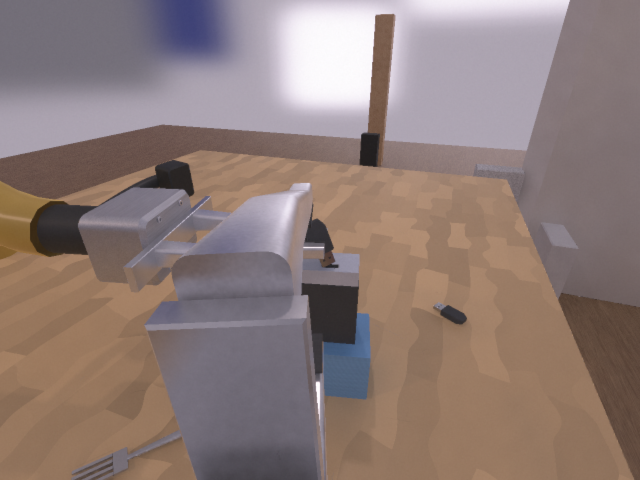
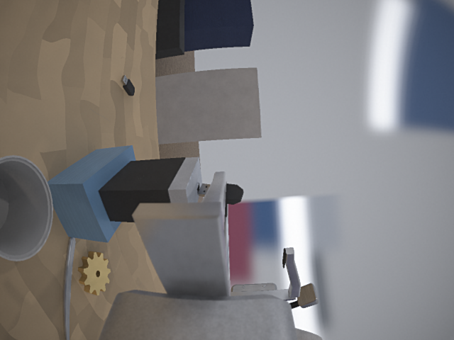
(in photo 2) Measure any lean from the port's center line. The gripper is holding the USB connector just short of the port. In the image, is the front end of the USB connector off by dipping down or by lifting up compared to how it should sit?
up

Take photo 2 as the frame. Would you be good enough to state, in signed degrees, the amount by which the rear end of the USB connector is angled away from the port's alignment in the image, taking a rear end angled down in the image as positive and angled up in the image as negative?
+9.5°

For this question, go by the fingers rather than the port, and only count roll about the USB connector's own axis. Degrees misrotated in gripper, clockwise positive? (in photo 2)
-23.7°

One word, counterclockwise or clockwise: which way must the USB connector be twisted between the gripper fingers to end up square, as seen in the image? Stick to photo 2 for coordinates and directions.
clockwise

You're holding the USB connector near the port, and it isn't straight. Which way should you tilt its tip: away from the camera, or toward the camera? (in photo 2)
toward

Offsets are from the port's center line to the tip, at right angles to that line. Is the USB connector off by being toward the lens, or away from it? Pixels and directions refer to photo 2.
Toward the lens, 1.5 mm.

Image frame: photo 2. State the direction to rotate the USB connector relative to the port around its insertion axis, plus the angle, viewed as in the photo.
clockwise, 23.7°

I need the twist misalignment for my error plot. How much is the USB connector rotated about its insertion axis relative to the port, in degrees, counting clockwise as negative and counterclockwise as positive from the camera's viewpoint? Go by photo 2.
23.7°
